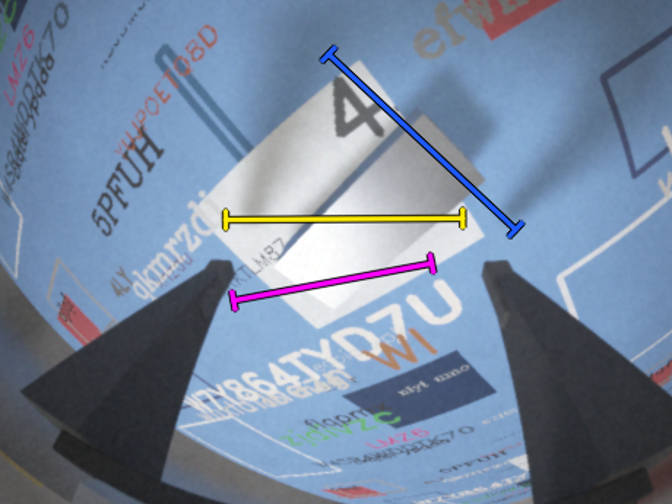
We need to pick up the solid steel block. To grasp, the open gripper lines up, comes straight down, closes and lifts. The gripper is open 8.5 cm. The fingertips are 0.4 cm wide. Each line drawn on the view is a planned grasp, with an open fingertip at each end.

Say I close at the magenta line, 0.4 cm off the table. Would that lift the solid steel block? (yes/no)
no
